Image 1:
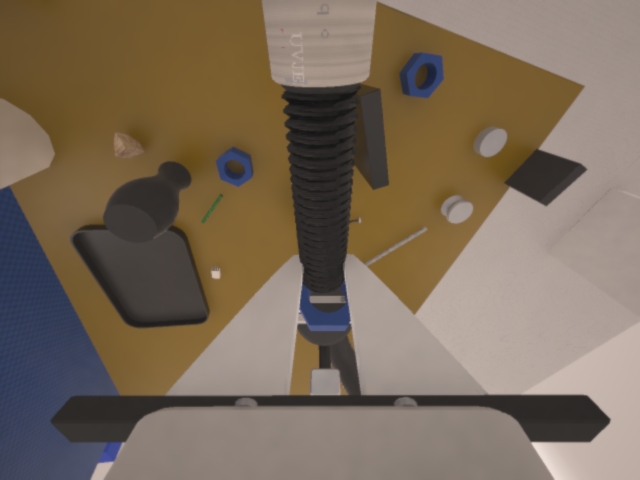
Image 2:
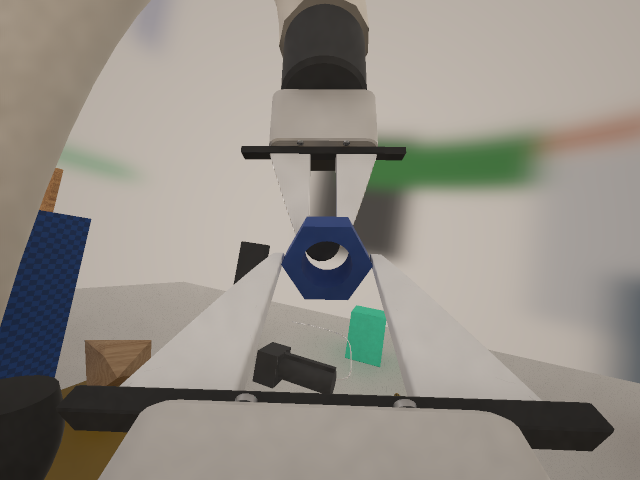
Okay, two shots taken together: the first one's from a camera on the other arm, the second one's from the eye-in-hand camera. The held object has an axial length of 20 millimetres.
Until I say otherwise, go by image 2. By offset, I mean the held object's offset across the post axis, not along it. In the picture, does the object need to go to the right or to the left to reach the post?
It needs to go to the left.

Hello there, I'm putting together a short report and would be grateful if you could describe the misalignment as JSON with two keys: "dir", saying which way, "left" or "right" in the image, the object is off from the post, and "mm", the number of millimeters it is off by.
{"dir": "right", "mm": 2.9}

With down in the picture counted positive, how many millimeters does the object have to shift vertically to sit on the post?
-3.4 mm

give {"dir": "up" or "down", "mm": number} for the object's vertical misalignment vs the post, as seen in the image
{"dir": "down", "mm": 3.4}

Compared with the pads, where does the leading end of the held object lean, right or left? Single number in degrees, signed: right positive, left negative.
0.0

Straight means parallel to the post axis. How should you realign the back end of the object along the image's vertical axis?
Tilt it up
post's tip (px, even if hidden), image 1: (323, 277)
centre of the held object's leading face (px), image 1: (328, 292)
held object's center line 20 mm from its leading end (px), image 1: (327, 300)
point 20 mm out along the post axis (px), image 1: (323, 298)
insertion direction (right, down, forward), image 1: [-0.02, -0.74, -0.67]
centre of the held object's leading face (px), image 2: (326, 249)
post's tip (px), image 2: (321, 243)
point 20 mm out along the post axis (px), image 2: (321, 244)
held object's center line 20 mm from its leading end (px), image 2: (326, 264)
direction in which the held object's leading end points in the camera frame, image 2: [0.04, -0.33, 0.94]
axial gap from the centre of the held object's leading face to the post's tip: 18.1 mm
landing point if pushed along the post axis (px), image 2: (326, 248)
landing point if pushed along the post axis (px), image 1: (328, 272)

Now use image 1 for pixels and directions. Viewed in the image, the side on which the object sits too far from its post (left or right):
Right

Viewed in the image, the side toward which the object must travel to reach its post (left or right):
Left

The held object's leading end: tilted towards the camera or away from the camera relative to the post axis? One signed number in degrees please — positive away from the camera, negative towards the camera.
-18.4

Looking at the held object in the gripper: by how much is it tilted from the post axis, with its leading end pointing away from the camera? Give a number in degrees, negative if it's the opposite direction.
-18.4
